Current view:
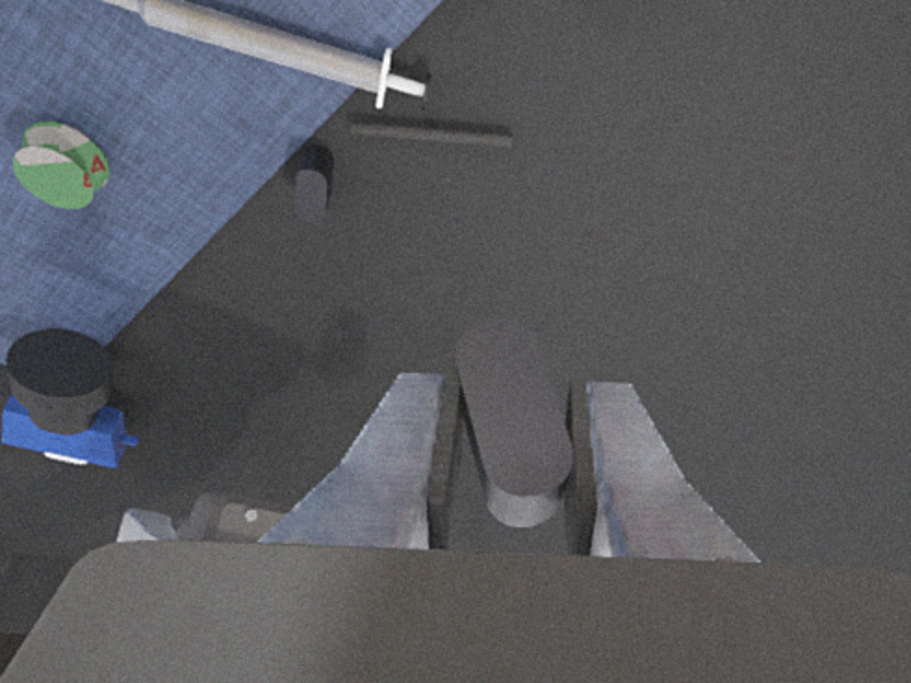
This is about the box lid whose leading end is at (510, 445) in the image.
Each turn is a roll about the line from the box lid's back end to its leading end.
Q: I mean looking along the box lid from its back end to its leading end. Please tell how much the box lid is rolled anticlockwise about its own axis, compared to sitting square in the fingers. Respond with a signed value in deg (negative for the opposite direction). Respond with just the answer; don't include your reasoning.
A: 17
